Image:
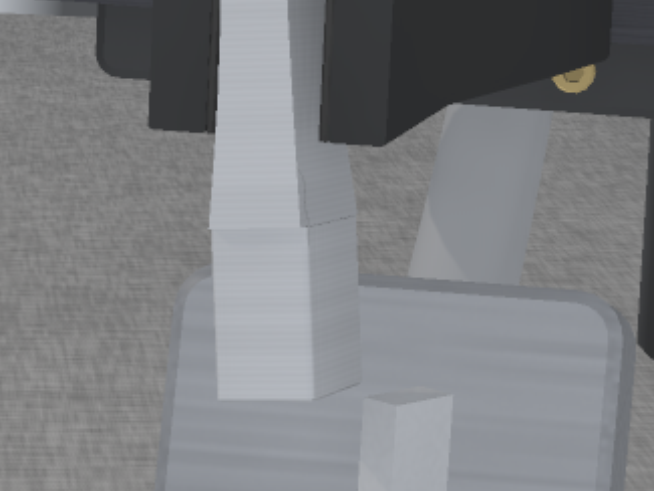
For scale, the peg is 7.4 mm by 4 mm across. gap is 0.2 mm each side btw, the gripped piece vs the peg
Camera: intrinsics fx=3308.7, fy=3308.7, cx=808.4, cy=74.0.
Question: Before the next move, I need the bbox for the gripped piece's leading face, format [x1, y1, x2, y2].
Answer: [215, 383, 364, 403]

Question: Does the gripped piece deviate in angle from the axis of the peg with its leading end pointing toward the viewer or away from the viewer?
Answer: Toward

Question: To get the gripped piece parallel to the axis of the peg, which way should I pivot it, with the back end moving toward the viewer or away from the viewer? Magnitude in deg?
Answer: 6.3° toward

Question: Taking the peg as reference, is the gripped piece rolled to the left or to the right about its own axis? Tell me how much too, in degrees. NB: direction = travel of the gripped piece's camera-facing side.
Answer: 23.6° right

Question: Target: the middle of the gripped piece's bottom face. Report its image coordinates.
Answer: [291, 393]

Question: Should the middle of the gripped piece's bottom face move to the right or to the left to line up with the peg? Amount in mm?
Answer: 10.3 mm right

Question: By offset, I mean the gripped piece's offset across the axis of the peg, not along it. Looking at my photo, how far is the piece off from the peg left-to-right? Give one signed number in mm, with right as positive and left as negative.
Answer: -10.3 mm

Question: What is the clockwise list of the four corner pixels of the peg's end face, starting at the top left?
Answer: [363, 396], [420, 385], [453, 394], [396, 405]

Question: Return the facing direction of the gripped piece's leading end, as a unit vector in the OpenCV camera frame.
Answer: [0.03, 1.00, 0.04]

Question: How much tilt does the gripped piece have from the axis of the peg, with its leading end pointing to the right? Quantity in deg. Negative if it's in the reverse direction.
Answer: 6.0

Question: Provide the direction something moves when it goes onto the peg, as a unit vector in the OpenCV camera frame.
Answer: [-0.08, 0.99, 0.13]

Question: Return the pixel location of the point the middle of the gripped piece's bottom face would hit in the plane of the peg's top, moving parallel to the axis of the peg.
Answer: [290, 405]

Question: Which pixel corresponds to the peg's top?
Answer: [408, 395]

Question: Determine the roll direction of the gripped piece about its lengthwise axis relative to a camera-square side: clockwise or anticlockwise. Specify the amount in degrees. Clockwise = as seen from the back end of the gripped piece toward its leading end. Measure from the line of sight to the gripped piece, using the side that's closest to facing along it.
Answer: 21.8° clockwise

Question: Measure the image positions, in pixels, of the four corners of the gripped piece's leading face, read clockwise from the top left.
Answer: [215, 403], [269, 383], [364, 383], [313, 402]

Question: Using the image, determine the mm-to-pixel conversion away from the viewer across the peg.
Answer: 2.6

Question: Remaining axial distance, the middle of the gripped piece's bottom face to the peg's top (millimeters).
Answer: 1.1 mm

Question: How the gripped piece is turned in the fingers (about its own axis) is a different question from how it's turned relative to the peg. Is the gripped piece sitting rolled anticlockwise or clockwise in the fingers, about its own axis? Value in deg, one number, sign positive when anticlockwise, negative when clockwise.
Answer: -10.5

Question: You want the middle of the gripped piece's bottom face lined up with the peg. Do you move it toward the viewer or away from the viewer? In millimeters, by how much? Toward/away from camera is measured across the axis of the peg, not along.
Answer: 6.1 mm away

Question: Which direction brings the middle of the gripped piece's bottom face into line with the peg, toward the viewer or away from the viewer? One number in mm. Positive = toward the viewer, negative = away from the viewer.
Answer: -6.1

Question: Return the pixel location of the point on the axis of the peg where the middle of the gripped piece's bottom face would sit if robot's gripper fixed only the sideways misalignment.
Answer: [409, 383]
